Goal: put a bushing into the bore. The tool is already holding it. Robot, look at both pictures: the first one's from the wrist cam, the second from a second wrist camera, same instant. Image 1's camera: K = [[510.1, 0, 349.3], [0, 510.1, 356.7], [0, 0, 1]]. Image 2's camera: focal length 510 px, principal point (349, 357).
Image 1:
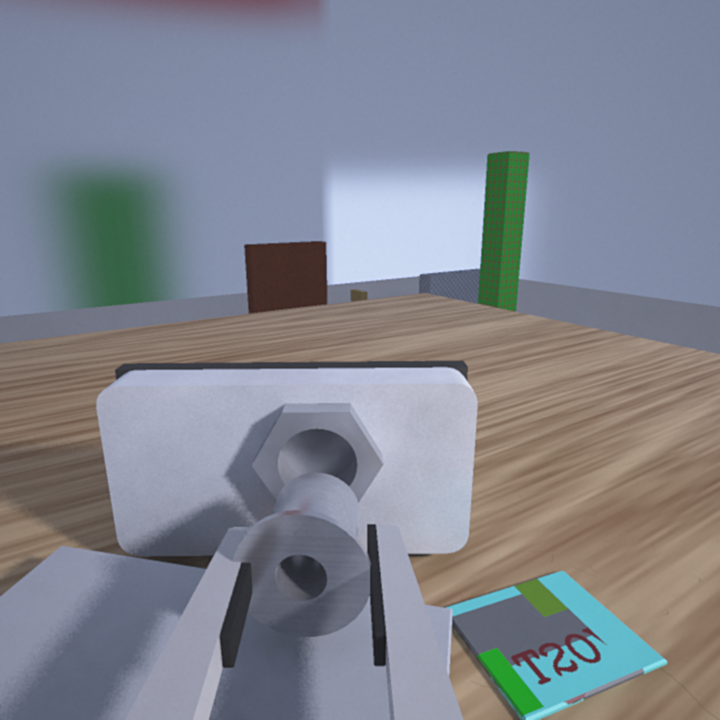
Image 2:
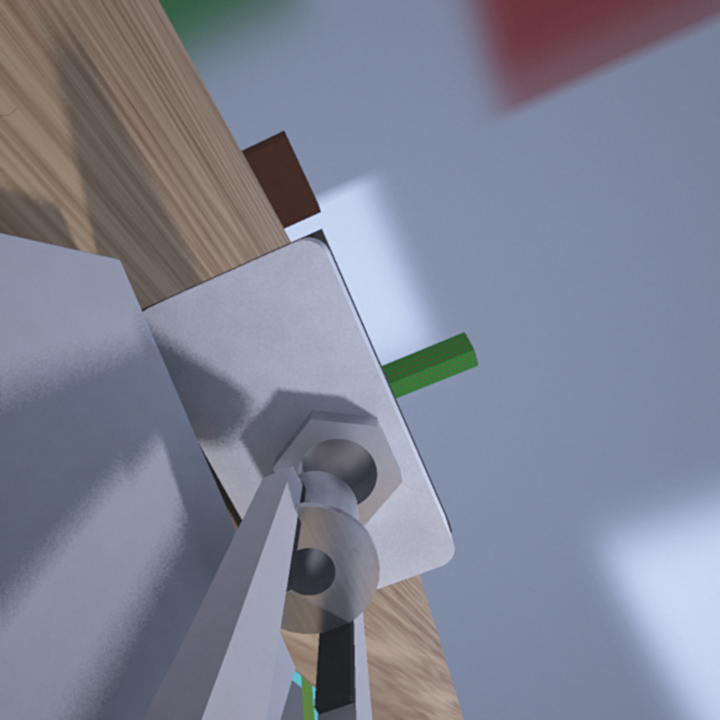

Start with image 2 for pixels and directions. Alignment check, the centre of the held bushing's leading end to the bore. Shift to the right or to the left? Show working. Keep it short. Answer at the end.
Leading end at (315, 510), bore at (337, 474)
Gap along the axis ≈ 15.1 mm
Pushed straight in, it lands at (318, 484)
Its miss has a component of 18.5 px to the left
Scale that way ≈ 3.06 px/mm
Offset = 18.5 / 3.06 = 6.0 mm
Final answer: right

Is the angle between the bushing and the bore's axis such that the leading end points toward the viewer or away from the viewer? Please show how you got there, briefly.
If it were straight, the bushing would be seen about 33° from end-on
It's seen about 28° from end-on
Its back end leans 33 - 28 = 5° toward the viewer, so its leading end points away from the viewer
Final answer: away

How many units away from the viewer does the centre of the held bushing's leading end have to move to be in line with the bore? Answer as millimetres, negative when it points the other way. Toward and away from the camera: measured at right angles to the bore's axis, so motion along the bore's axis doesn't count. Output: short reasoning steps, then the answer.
Image 2: leading end at (315, 510), bore at (337, 474)
Image 1: leading end at (317, 511), bore at (317, 465)
Let g be the gap along the axis, d the offset away from image 2's camera, and s the offset to the right in image 2
s ≈ -6.1 mm
In image 2 it looks 10.7 mm out along the axis: 0.49 g + 0.87 d + 0.03 s = 10.7
In image 1 it looks 1.6 mm across the axis (right is positive): 0.93 d + 0.36 s = 1.6
Solving: g = 15.0 mm, d = 4.1 mm
Final answer: -4.1
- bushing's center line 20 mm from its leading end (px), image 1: (307, 551)
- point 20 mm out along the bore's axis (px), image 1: (313, 499)
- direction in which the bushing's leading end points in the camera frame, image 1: [0.07, -0.24, 0.97]
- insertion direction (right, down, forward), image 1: [-0.01, -0.28, 0.96]
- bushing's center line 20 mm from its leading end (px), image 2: (311, 548)
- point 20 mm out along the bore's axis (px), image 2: (336, 509)
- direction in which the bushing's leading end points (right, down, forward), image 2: [-0.01, -0.19, 0.98]
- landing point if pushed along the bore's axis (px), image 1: (320, 485)
